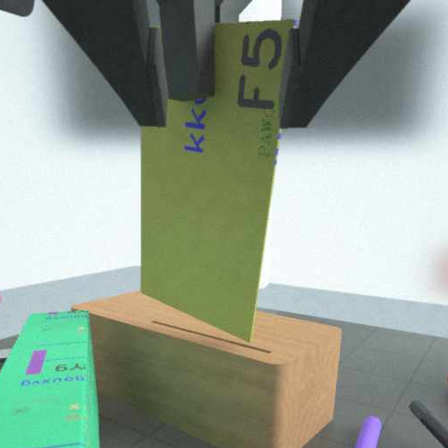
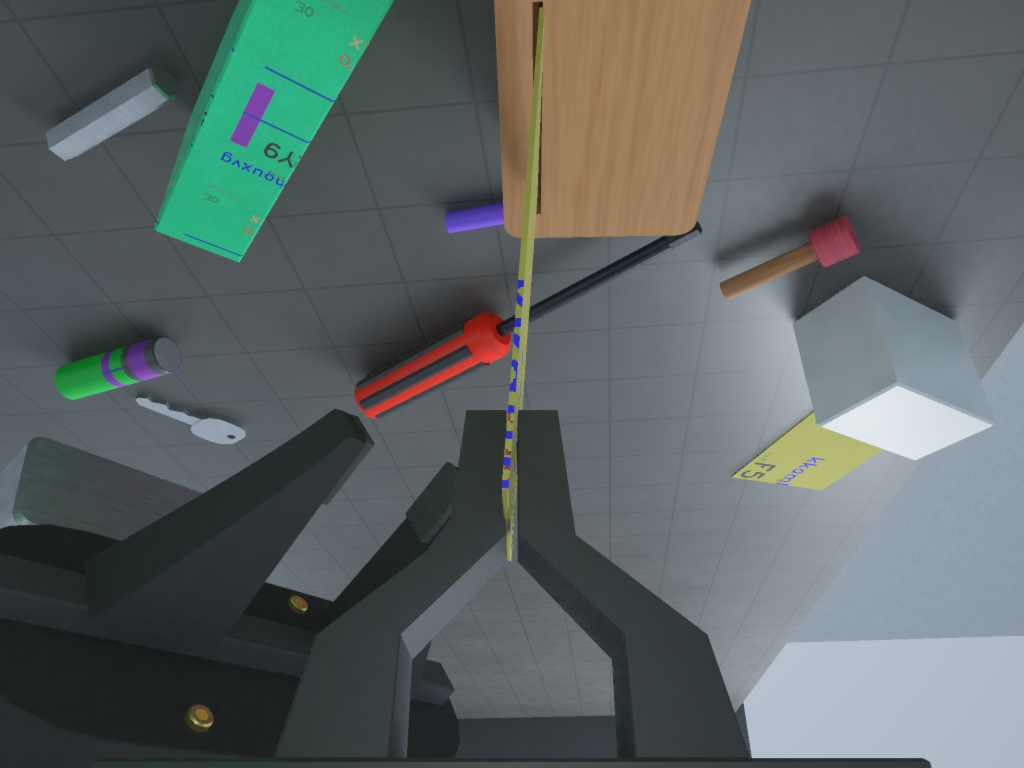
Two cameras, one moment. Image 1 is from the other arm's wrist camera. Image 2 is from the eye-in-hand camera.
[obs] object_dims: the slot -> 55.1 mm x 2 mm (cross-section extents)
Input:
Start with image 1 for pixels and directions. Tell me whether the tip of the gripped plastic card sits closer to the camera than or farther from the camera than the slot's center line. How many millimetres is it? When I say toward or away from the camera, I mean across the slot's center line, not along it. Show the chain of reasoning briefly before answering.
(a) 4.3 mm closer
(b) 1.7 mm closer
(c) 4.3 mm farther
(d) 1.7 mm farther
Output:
Image 1: tip at (190, 315), slot at (204, 335)
Image 2: tip at (538, 116), slot at (537, 122)
Let g be the gap along the axis, d the offset away from image 1's camera, and s the offset to the right in image 1
s ≈ -4.9 mm
In image 1 it looks 7.1 mm out along the axis: 0.95 g + 0.32 d + 0.01 s = 7.1
In image 2 it looks 0.2 mm across the axis (right is positive): 0.77 d + 0.64 s = 0.2
Solving: g = 6.1 mm, d = 4.3 mm
So: c
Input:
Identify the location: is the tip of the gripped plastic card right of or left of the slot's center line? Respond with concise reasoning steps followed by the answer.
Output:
Tip at (190, 315), slot at (204, 335)
Gap along the axis ≈ 6.1 mm
Pushed straight in, it lands at (191, 331)
Its miss has a component of 13.4 px left
Scale that way ≈ 2.76 px/mm
Offset = 13.4 / 2.76 = 4.9 mm
So: Left
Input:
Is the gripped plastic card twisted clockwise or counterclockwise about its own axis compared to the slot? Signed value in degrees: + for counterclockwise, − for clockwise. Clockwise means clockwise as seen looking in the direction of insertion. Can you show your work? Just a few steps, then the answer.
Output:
Across its tip, its midline runs from (143, 293) to (247, 341)
Matched to the slot, that would run from (142, 294) to (248, 341)
So it's rolled about 1° clockwise
So: -1
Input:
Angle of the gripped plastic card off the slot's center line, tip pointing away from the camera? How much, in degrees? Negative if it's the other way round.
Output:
+10
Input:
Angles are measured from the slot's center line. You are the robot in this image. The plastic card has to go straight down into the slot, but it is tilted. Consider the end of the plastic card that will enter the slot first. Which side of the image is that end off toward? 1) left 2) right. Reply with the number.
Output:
1
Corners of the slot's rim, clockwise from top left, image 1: (150, 321), (154, 320), (271, 351), (267, 353)
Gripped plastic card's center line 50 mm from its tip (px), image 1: (199, 168)
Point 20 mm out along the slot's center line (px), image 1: (204, 279)
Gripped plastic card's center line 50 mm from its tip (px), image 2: (522, 334)
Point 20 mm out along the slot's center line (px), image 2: (539, 188)
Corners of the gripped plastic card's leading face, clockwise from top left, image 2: (539, 13), (544, 13), (537, 193), (533, 192)
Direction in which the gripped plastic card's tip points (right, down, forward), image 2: [0.07, -0.92, 0.39]
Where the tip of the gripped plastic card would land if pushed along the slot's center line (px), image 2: (537, 97)
